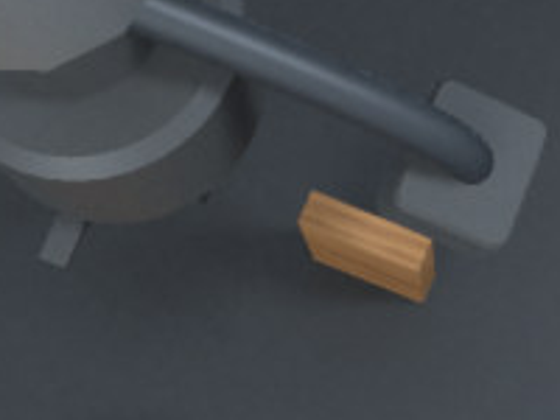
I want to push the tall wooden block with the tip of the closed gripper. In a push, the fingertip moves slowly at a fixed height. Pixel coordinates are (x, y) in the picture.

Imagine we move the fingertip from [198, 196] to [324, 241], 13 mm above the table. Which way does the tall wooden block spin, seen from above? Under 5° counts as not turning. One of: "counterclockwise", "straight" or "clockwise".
straight

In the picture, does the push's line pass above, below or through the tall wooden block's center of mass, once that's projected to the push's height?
Through it

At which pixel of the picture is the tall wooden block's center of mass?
[370, 249]

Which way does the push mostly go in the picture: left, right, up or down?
right
